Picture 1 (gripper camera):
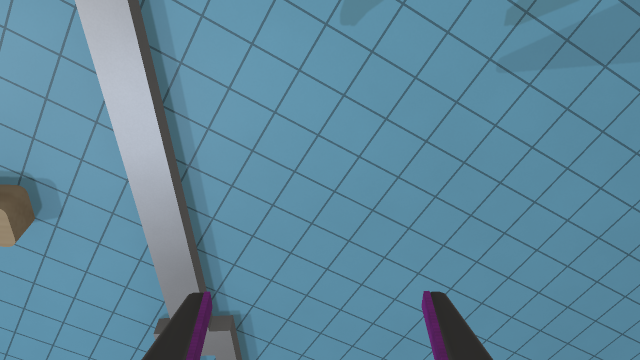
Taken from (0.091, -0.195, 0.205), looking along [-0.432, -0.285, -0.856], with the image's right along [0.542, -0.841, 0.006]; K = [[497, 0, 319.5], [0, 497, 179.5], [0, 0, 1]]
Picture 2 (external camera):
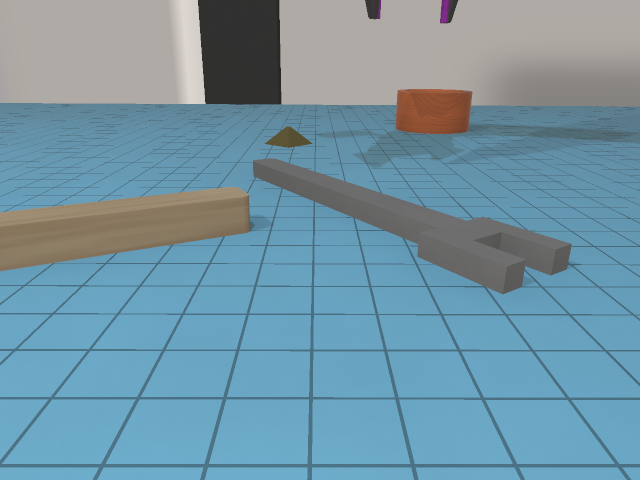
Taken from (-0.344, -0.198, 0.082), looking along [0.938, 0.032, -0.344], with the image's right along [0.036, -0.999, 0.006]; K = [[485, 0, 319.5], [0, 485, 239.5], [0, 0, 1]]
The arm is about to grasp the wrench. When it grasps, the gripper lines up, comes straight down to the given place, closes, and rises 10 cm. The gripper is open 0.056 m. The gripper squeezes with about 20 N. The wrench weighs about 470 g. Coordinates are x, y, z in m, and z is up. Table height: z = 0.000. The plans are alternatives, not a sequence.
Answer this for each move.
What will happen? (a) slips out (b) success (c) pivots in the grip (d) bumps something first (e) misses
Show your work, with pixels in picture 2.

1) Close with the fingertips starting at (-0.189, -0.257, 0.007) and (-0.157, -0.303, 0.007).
Open fingertips: (502, 291) and (593, 259)
Their height above the table: 0.007 m
Way in: clear.
Between the pads: nothing. They close 0.004 m to the side of it.
Answer: e

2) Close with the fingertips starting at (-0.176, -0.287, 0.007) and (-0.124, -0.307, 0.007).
Open fingertips: (573, 279) and (566, 233)
Their height above the table: 0.007 m
Way in: clear.
The fingers overlap it by 0.005 m from their tips.
They meet a corner or a slope.
That's too steep for friction to hold.
Answer: a

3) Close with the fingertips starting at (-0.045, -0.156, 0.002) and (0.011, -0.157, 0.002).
Open fingertips: (269, 195) and (281, 175)
Their height above the table: 0.002 m
Way in: a finger hits the wrench at (284, 163).
Answer: d

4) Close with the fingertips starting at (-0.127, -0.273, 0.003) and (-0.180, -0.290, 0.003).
Open fingertips: (494, 241) and (586, 292)
Their height above the table: 0.003 m
Way in: a finger hits the wrench at (491, 225).
Answer: d

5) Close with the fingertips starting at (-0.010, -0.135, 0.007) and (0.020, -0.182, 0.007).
Open fingertips: (246, 175) and (315, 167)
Their height above the table: 0.007 m
Way in: clear.
The fingers overlap it by 0.005 m from their tips.
Width at the pads: 0.019 m
Once gripped, the pads press on it head-on.
Weight: about 470 g
Center of mass: (367, 205), 0.102 m horizontally from the middle of where it's gripped
That's more twist than the pads can resist.
Answer: c
